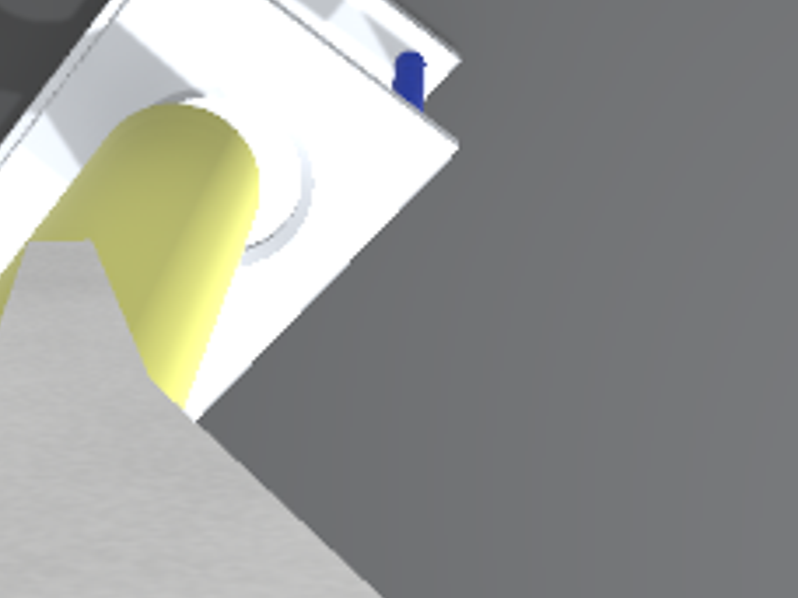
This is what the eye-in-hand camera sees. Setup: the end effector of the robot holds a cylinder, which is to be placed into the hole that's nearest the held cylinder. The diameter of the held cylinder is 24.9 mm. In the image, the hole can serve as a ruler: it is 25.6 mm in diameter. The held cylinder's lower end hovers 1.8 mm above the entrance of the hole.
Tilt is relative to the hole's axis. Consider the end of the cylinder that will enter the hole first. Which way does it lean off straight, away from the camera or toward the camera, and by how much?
Away from the camera, 9°
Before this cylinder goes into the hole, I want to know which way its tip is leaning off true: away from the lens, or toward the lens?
Away from the lens
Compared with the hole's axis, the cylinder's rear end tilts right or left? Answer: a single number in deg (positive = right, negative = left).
-3
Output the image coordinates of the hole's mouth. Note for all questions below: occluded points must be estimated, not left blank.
(213, 181)
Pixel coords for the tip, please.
(178, 183)
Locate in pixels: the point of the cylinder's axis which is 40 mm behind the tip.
(128, 272)
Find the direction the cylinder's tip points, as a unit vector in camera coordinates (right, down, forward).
[0.20, -0.37, 0.91]
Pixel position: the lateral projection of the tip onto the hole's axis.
(212, 186)
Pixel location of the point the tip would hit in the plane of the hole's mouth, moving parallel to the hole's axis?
(180, 177)
